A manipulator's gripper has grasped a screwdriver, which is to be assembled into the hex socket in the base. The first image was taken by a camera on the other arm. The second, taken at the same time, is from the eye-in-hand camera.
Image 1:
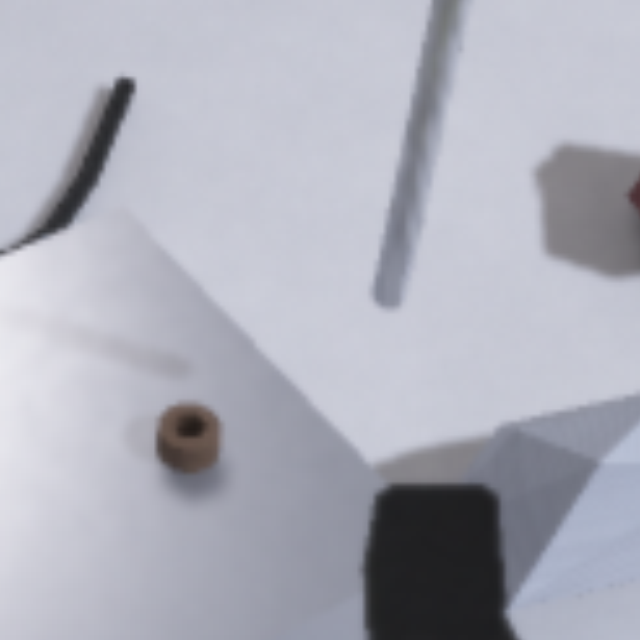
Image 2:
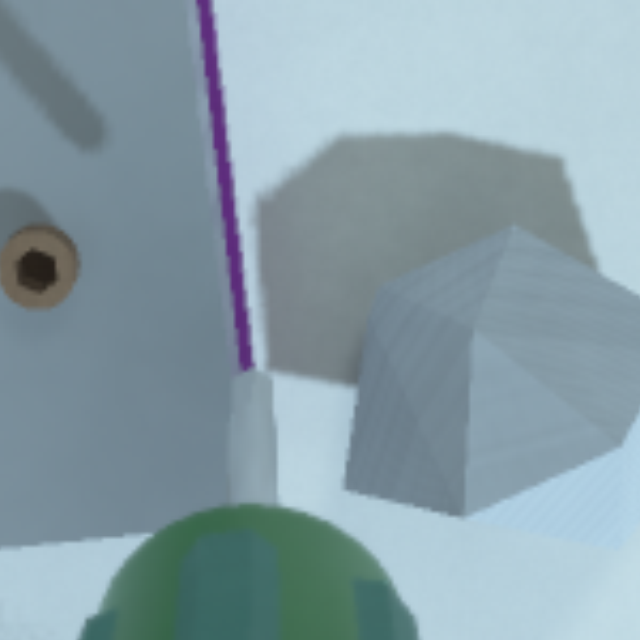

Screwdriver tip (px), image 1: x=388, y=299
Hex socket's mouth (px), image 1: x=189, y=426
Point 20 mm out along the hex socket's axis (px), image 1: x=197, y=299
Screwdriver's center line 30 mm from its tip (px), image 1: x=433, y=88
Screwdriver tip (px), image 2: x=252, y=388
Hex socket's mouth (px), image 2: x=36, y=271
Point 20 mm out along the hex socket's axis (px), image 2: x=9, y=318
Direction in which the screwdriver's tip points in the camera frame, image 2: [0.00, -0.43, 0.90]
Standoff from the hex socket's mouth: 17 mm
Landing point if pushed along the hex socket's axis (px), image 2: x=255, y=341
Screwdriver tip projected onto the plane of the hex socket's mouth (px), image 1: x=371, y=408

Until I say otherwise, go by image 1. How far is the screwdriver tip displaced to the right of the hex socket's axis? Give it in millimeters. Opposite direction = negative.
20

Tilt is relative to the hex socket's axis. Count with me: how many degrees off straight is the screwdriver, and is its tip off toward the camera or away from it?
2 degrees, away from the camera.

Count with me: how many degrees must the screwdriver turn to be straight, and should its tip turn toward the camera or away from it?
2 degrees, toward the camera.

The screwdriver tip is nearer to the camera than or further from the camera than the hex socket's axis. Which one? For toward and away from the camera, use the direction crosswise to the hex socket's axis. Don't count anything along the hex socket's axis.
Further

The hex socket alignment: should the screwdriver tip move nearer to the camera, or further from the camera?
Nearer

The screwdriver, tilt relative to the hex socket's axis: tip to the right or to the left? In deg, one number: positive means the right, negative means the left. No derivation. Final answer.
-2

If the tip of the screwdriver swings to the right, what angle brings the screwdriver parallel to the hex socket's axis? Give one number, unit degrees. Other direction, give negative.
2

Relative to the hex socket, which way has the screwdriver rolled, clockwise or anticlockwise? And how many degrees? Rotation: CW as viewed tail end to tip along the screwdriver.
Clockwise, 7 degrees

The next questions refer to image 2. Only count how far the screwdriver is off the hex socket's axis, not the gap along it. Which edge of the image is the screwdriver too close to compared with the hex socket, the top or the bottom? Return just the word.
bottom

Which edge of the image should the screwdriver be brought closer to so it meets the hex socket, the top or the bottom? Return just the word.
top
